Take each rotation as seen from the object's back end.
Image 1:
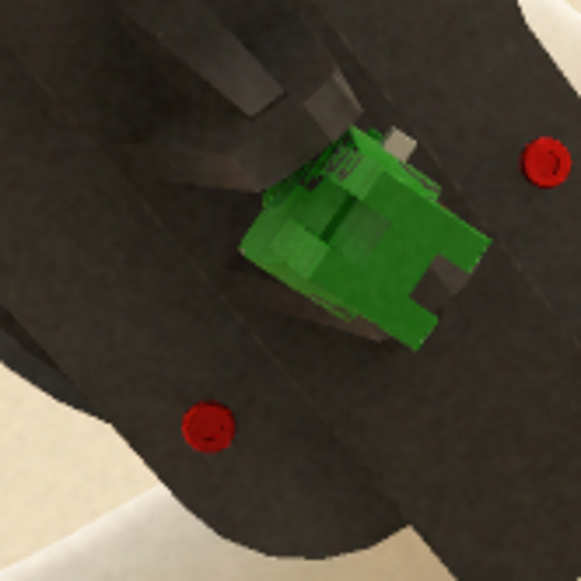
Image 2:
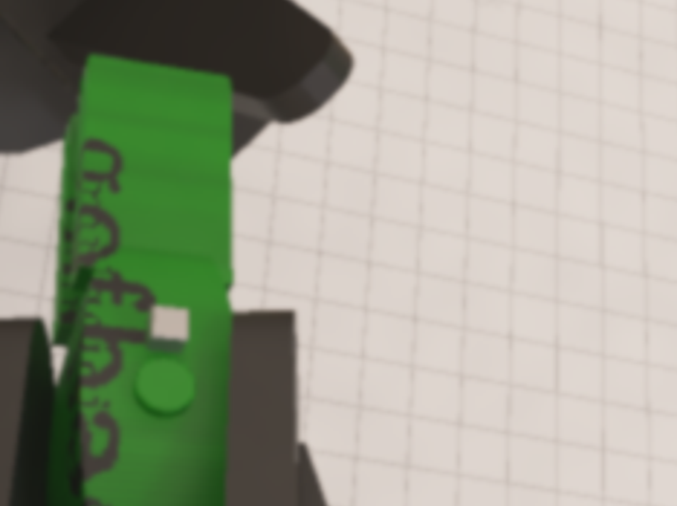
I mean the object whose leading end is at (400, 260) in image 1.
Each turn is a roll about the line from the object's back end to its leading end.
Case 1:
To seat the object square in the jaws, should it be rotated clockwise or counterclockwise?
counterclockwise
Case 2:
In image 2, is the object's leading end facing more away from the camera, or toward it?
away
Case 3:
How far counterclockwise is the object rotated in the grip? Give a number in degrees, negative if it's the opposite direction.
-18
